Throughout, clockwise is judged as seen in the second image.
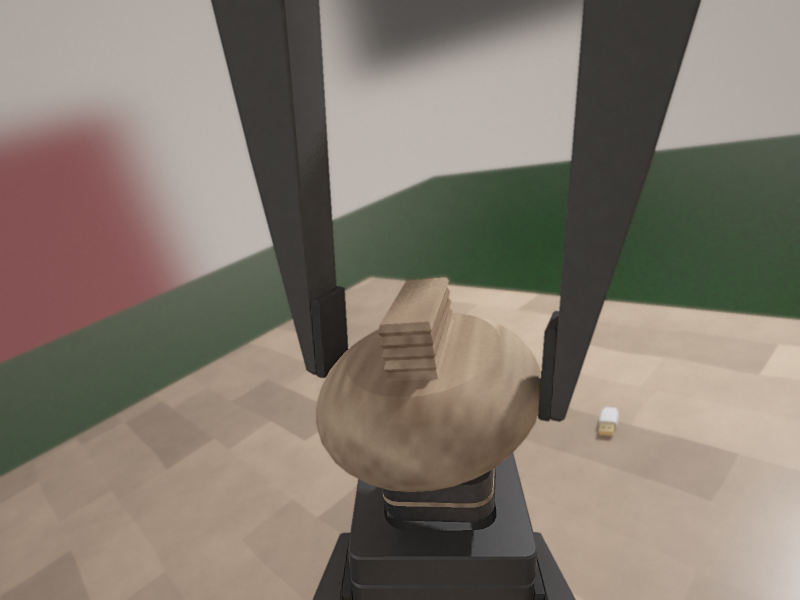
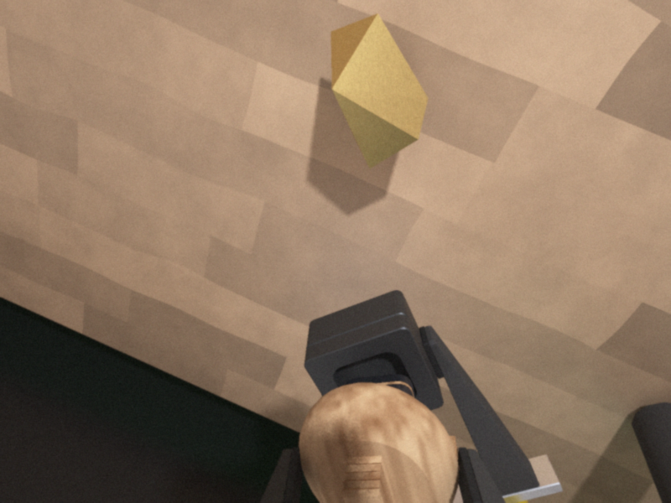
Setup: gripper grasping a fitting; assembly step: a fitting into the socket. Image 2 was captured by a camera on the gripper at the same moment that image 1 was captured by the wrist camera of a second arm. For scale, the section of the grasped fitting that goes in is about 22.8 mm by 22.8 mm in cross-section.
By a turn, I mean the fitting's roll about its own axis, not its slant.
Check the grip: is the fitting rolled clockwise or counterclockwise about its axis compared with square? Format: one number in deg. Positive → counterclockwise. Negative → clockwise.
12
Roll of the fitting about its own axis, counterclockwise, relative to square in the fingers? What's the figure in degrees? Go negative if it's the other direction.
12
